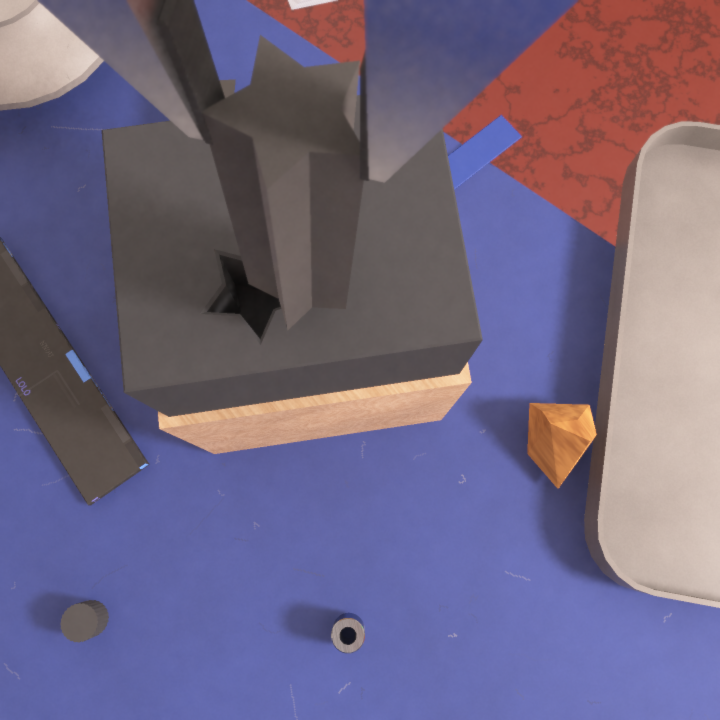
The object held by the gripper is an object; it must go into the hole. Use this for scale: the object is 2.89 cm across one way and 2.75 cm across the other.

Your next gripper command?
Swing the object's back end 3° left, pivoting on its tip. Turn it 23° counterclockwise, as seen from its back end. Move the object 14.0 mm left and 5.6 mm farther from the camera. Then slide it straight in.
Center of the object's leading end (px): x=301, y=281
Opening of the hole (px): x=253, y=288
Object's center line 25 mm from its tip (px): x=299, y=250
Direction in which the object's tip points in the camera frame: [-0.06, 0.21, 0.98]
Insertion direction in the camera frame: [0.00, 0.21, 0.98]
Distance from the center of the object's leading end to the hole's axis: 15.1 mm
